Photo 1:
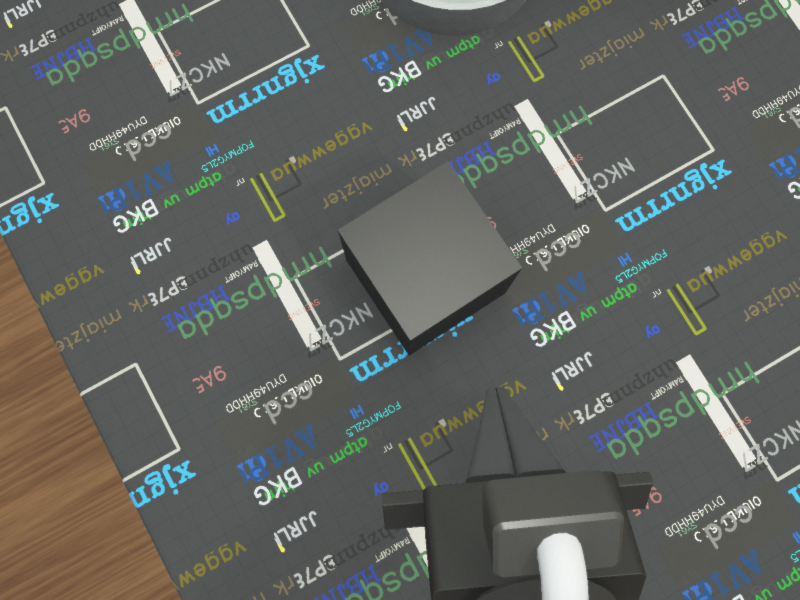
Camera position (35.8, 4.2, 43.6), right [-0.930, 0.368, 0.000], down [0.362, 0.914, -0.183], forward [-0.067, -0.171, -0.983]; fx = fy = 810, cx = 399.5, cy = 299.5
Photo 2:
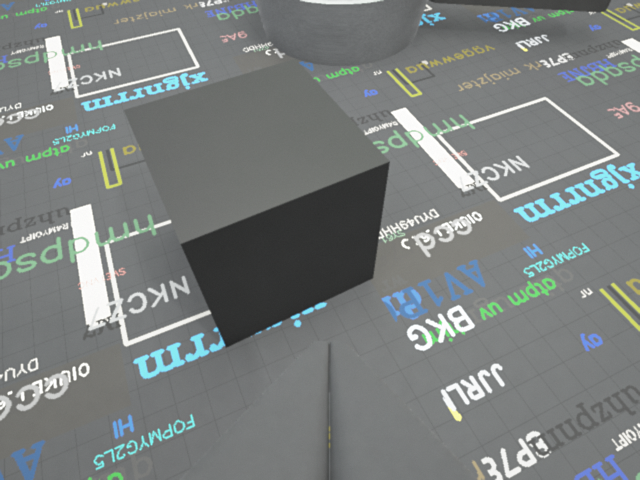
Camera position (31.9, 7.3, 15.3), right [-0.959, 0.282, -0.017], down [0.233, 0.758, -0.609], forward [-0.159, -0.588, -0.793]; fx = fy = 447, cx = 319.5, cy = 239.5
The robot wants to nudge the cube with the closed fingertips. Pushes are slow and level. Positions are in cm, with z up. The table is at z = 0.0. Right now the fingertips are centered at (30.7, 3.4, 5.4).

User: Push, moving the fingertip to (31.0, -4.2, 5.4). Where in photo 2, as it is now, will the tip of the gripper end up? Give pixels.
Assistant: (253, 151)

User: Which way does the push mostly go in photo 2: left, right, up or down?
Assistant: up

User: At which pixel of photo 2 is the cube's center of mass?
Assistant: (260, 202)

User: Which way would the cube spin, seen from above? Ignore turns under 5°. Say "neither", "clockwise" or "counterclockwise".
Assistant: neither

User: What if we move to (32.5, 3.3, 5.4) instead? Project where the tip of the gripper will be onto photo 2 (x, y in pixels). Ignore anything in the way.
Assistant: (251, 379)
